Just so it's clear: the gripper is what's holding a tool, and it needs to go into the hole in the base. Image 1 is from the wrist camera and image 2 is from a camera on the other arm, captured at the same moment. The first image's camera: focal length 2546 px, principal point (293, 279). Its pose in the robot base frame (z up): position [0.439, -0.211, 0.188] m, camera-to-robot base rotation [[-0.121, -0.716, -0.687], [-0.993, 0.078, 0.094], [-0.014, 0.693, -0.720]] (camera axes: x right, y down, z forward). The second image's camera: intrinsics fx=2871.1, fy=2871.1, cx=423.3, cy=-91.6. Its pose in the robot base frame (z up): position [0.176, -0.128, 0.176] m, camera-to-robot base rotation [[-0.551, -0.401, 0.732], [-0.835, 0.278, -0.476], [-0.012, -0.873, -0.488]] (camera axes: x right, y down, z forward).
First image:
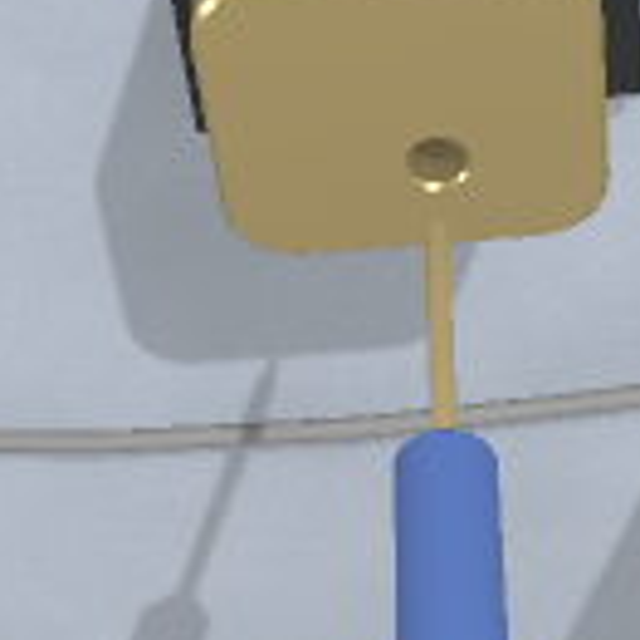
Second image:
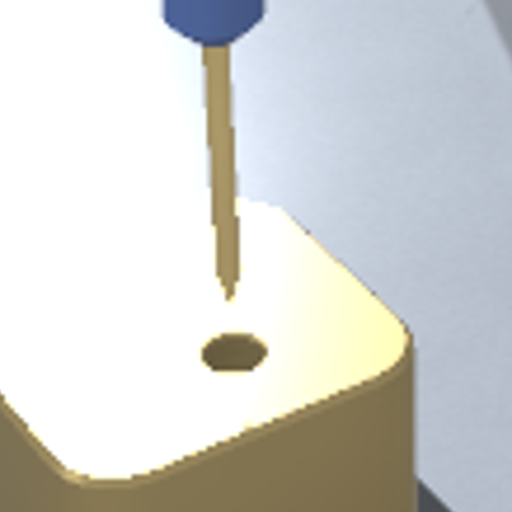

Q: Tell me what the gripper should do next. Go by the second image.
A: It's lined up and straight, so push it straight in.
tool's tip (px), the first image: (435, 212)
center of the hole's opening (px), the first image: (437, 163)
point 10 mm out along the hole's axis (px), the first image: (441, 260)
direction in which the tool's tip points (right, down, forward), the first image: [0.01, -0.69, 0.72]
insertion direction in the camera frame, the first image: [0.01, -0.69, 0.72]
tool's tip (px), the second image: (230, 304)
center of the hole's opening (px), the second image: (233, 352)
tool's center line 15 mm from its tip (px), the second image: (219, 123)
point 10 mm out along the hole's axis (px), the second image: (227, 236)
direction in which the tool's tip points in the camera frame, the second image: [0.01, 0.87, 0.49]
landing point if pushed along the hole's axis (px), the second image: (233, 357)
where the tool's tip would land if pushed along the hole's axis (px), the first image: (433, 168)
